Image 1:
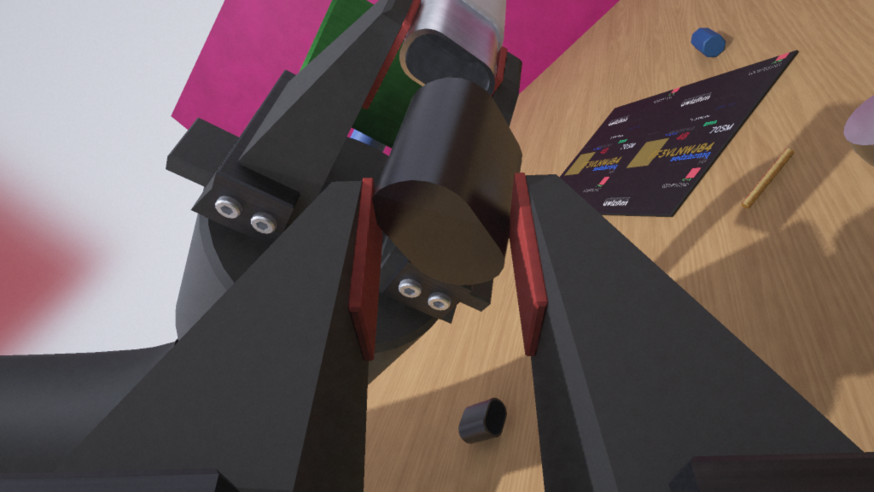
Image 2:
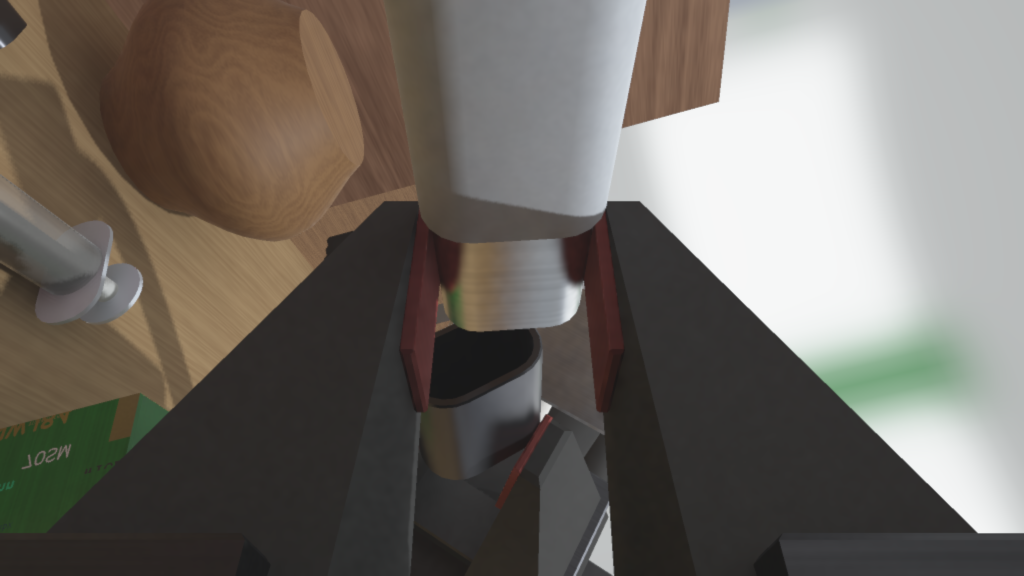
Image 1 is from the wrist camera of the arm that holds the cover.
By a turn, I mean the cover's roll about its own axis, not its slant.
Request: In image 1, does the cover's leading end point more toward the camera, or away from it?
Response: away

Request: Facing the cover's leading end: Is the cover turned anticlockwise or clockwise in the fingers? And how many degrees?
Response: 29 deg clockwise
